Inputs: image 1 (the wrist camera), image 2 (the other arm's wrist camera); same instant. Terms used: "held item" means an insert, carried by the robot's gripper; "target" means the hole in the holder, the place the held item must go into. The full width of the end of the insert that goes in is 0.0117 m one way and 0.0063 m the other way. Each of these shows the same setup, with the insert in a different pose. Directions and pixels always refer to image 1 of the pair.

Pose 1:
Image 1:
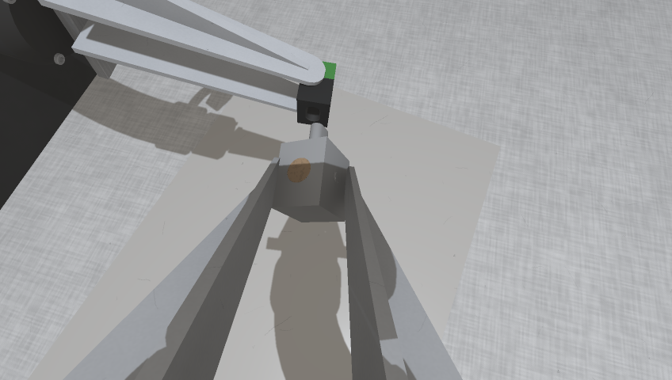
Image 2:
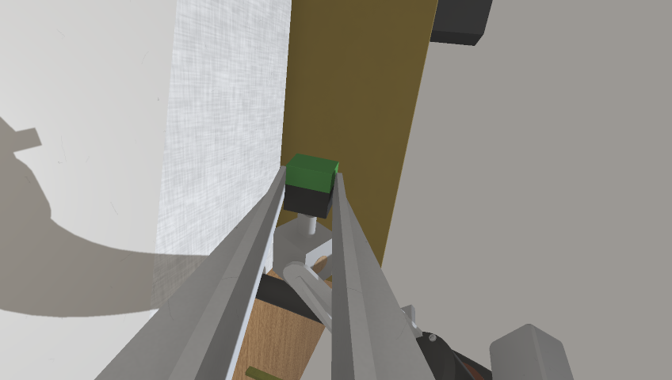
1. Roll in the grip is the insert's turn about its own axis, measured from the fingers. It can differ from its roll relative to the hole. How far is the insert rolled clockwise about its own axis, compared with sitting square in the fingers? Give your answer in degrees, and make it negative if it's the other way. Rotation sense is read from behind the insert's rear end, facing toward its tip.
-30
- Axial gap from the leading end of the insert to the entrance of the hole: 6 mm

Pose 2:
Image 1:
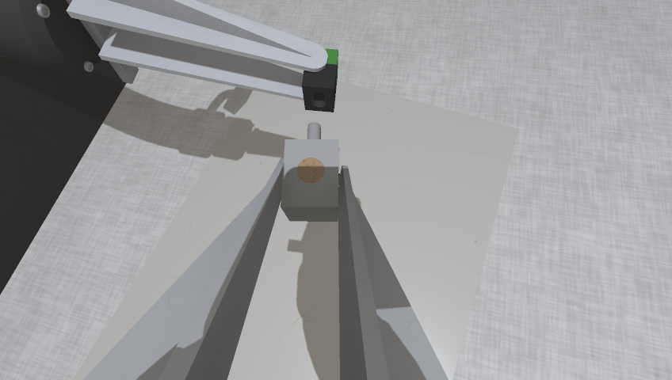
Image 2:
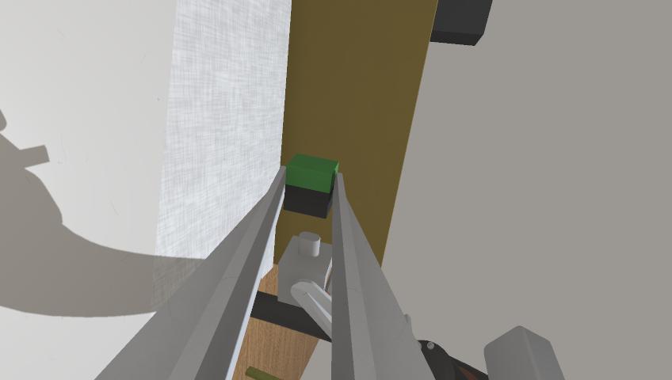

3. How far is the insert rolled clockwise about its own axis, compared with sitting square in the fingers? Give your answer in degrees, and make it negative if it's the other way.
-6
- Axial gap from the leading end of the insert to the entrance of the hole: 18 mm

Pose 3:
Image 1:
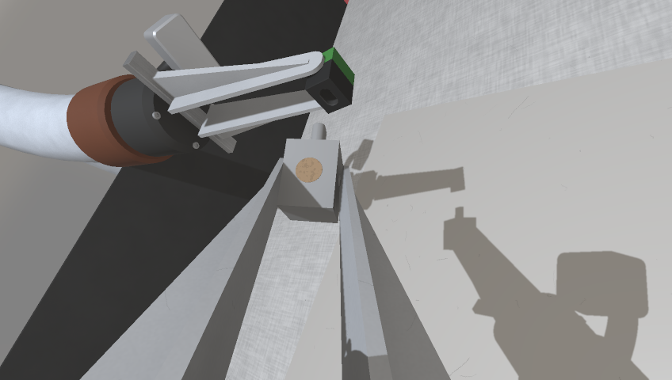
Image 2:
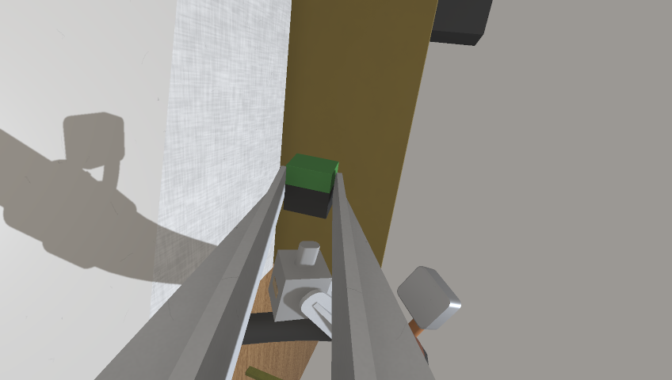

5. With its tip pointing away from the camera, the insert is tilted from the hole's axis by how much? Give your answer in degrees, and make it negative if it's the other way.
-9

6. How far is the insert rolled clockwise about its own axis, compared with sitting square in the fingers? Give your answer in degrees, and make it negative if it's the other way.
-11
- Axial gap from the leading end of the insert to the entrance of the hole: 24 mm

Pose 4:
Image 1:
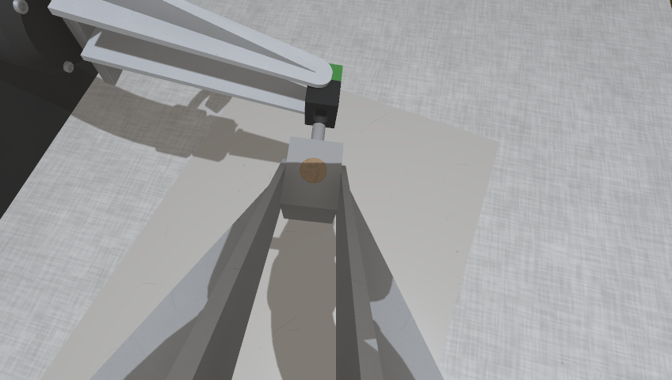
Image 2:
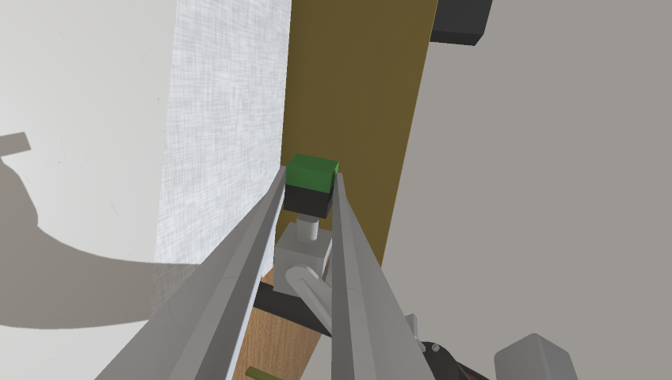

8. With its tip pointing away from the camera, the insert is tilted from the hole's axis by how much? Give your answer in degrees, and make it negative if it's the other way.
0

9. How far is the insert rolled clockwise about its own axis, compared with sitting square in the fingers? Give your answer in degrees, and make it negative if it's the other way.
0
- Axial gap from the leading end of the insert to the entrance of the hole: 7 mm

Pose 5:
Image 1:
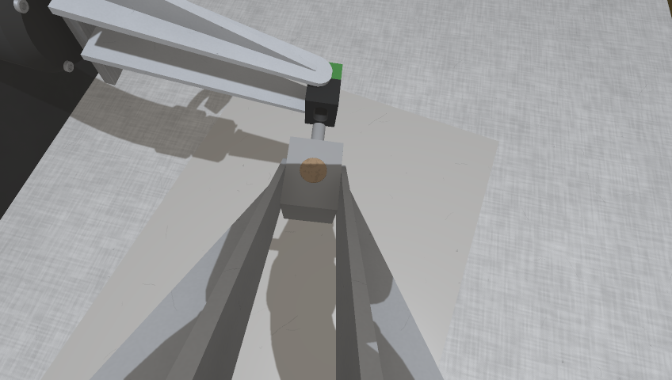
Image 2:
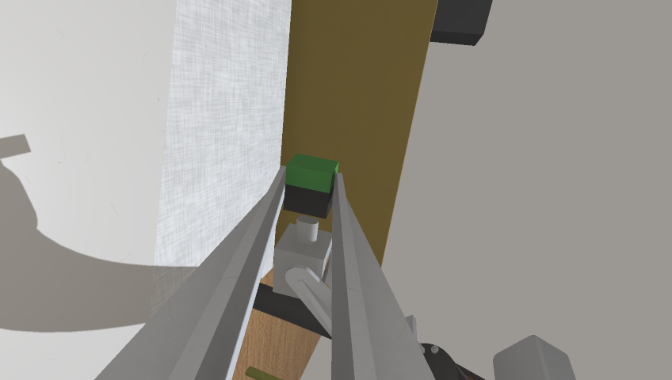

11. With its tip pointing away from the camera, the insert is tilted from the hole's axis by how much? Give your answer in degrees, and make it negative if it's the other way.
0

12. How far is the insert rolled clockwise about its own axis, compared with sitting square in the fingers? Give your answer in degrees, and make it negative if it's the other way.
0
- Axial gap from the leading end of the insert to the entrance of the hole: 8 mm
